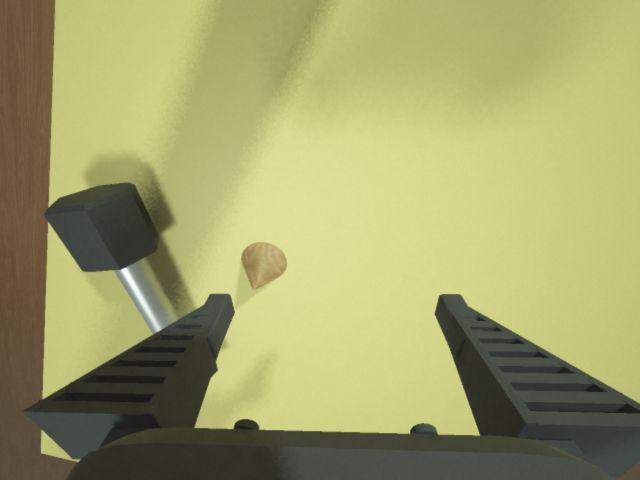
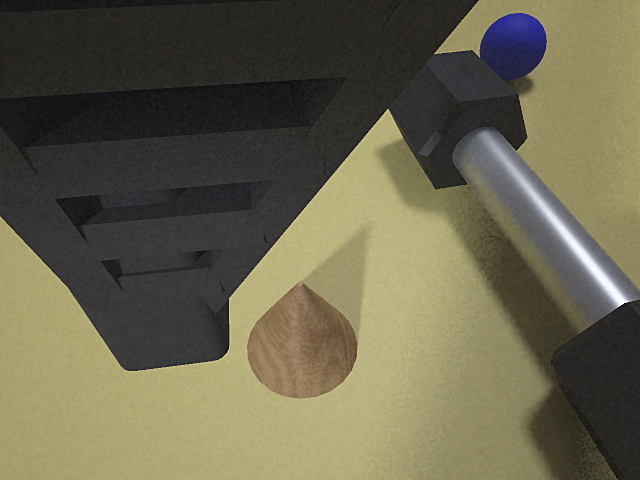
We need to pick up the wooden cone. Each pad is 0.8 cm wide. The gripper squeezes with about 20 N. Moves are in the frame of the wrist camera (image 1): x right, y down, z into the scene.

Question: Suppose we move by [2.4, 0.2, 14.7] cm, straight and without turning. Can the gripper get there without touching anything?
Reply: No
